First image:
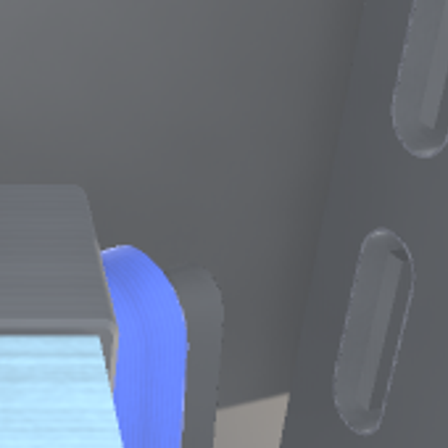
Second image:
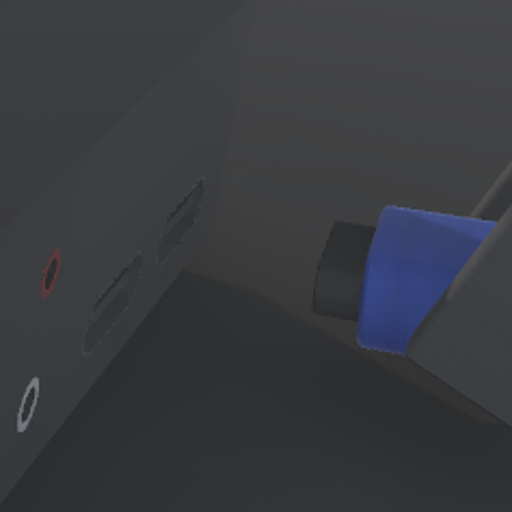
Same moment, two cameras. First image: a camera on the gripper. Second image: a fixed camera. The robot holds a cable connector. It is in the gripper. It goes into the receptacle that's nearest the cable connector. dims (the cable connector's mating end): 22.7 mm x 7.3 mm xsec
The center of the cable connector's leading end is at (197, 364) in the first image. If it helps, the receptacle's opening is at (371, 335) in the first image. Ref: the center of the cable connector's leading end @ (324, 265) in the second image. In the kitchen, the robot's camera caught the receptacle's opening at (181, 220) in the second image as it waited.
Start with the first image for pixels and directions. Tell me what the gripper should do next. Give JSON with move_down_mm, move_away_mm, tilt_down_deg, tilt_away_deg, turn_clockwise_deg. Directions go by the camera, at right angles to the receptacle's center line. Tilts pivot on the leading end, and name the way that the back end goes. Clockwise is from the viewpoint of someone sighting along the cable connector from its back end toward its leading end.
{"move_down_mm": 0.9, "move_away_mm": 0.6, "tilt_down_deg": -7, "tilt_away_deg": 2, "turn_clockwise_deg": 0}
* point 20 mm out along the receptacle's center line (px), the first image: (200, 373)
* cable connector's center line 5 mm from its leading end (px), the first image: (154, 380)
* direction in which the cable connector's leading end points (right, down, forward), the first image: [0.90, -0.30, 0.33]
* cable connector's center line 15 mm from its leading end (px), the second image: (440, 285)
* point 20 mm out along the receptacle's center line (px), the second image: (322, 261)
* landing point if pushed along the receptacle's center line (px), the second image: (179, 223)
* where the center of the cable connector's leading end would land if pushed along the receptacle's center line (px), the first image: (372, 325)

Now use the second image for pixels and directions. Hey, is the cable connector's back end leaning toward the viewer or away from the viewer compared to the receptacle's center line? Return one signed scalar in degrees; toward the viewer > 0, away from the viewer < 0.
-1.4
